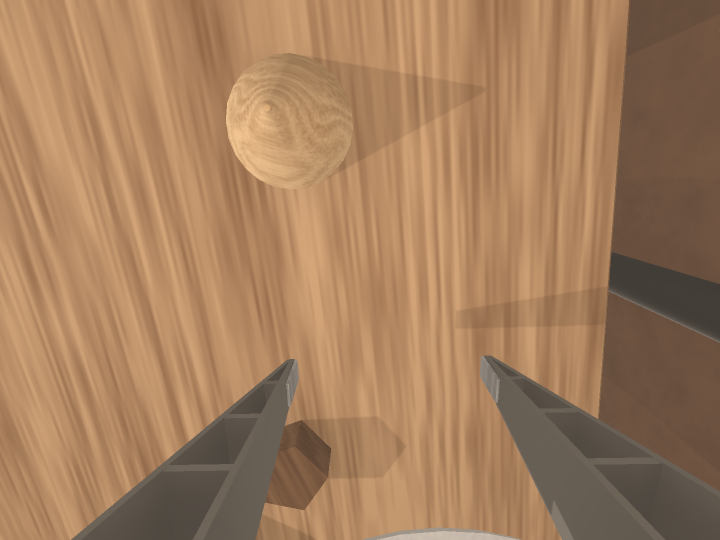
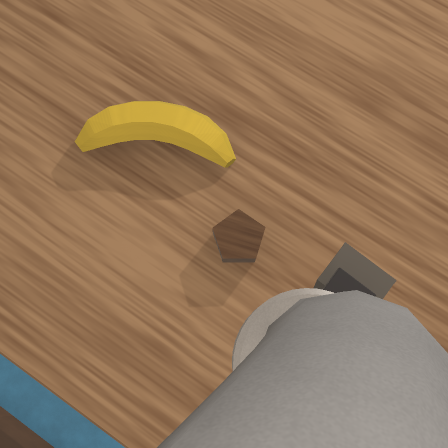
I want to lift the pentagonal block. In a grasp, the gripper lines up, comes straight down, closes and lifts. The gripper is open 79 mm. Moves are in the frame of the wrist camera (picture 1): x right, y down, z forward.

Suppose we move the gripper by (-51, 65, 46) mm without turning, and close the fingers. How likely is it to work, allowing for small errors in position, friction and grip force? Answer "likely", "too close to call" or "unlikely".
likely

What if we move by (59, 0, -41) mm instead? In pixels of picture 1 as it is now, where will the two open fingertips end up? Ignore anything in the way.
(460, 404) and (708, 400)
